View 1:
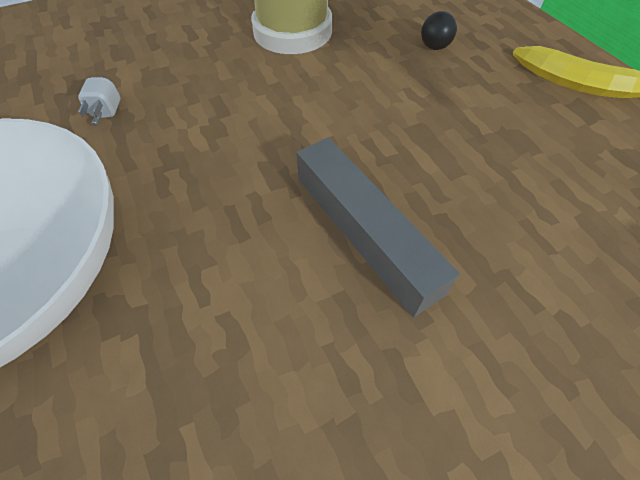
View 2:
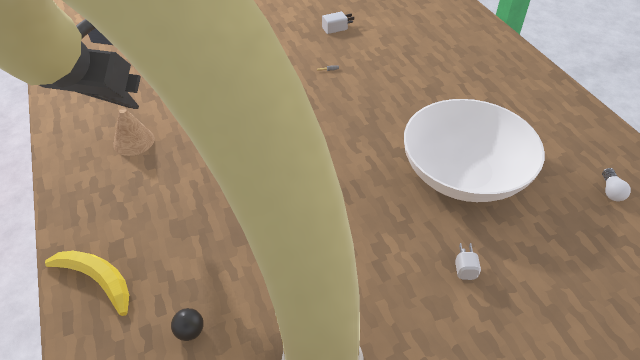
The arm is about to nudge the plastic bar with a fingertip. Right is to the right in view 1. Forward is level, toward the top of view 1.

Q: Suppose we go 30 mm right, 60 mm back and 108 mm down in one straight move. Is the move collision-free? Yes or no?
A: No
